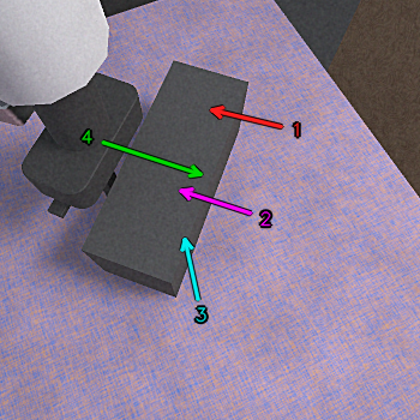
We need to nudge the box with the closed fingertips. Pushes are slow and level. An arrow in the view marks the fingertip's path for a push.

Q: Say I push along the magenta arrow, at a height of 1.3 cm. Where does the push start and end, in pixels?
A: From (250, 213) to (181, 190)

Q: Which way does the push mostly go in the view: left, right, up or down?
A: left

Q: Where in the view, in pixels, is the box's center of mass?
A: (174, 179)

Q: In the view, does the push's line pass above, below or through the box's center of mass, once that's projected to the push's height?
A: Through it

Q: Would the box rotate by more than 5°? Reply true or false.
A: false
